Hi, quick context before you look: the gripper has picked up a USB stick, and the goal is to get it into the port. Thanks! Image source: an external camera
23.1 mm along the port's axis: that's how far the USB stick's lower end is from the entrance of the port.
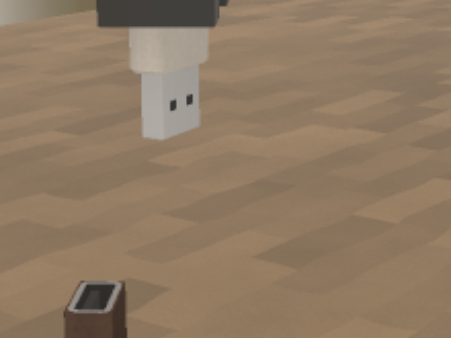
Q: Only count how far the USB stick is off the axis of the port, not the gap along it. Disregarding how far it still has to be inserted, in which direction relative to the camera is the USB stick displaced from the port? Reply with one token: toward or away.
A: away

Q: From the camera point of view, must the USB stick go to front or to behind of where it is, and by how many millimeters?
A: To front, 20.4 mm

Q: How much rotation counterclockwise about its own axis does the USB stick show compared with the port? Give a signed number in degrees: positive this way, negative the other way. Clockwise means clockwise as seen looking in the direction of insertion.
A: -27

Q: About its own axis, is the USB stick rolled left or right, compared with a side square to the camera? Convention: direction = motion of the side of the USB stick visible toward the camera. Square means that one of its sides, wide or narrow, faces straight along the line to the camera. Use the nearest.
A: left

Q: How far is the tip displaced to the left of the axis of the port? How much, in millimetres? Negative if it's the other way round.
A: -13.8

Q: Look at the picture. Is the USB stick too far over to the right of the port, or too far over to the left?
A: right

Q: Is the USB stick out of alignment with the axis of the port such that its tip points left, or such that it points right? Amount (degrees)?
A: 0 deg
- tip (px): (171,132)
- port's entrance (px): (95,296)
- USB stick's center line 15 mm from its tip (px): (169,49)
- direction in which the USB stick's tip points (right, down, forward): [0.02, 0.96, 0.27]
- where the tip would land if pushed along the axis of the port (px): (173,255)
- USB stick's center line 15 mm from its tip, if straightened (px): (170,49)
